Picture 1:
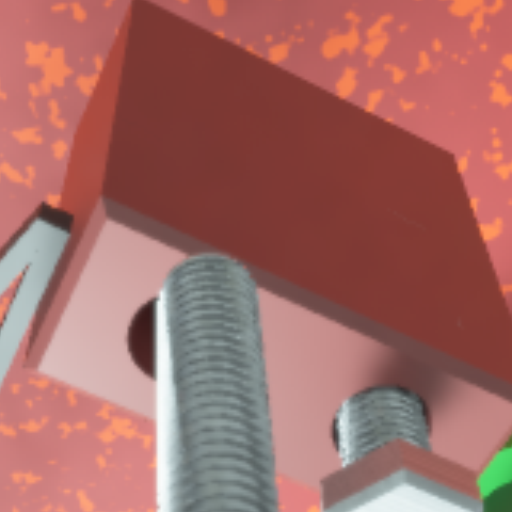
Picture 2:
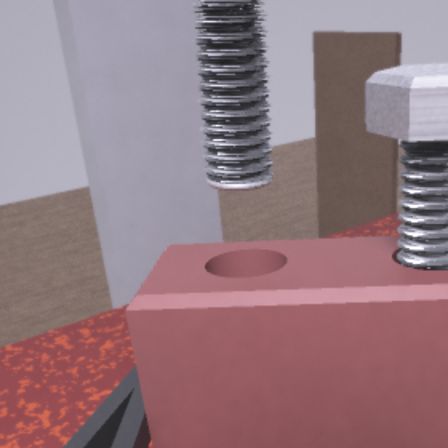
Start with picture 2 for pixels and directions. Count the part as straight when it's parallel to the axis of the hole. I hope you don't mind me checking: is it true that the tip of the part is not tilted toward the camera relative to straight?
Yes
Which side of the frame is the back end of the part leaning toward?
Right
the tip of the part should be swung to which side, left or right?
right
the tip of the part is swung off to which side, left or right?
left
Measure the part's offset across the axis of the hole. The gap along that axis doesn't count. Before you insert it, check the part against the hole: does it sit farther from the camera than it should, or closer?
Farther
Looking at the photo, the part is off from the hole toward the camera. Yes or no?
No
